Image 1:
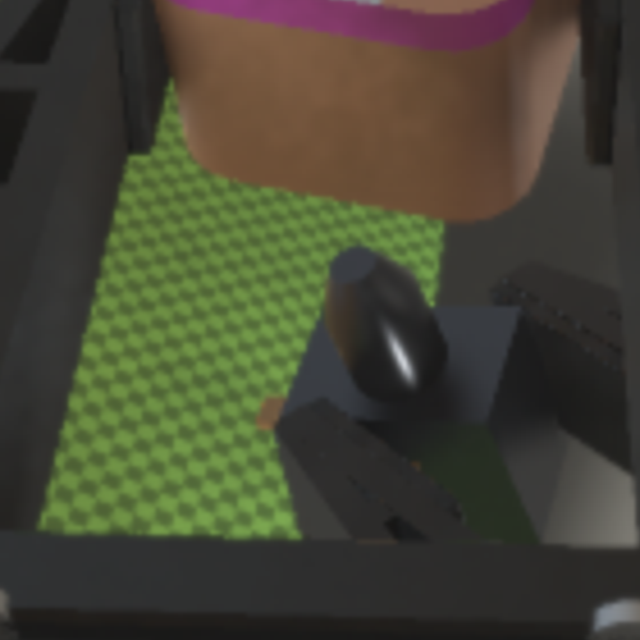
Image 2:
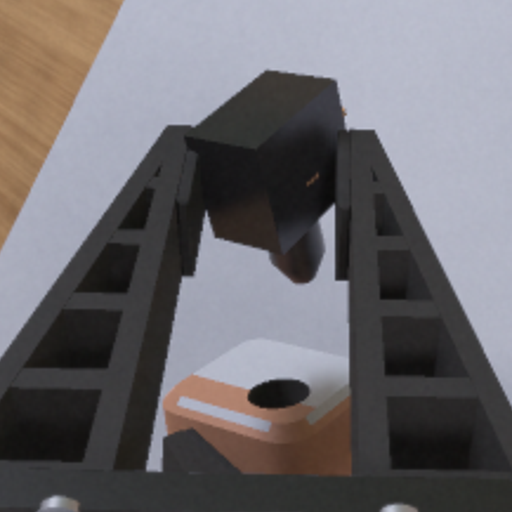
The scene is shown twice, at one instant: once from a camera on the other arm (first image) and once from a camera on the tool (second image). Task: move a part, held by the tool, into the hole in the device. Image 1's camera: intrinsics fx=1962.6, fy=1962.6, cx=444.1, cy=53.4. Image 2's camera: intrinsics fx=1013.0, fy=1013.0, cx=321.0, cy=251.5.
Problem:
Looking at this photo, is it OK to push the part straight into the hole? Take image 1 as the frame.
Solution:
No. Swing the part's rear end 14 deg to the left and 10 deg away from the viewer, pivoting on its tip. Move the part 8.3 mm to the right and 0.9 mm toward the viewer. Then slide it straight in.
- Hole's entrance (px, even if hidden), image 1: (425, 123)
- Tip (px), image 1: (352, 263)
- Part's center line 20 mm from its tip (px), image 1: (414, 392)
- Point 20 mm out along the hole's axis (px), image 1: (436, 255)
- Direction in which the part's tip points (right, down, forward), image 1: [-0.30, -0.74, -0.60]
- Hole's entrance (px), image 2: (278, 393)
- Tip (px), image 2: (303, 275)
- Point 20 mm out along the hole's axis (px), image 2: (267, 294)
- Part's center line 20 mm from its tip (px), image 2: (280, 185)
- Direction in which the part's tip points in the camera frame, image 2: [0.18, 0.80, 0.58]
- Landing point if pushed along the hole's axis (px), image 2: (313, 377)
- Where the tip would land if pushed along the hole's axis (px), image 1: (333, 126)
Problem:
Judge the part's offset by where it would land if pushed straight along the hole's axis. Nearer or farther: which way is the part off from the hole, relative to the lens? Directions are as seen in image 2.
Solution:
Farther
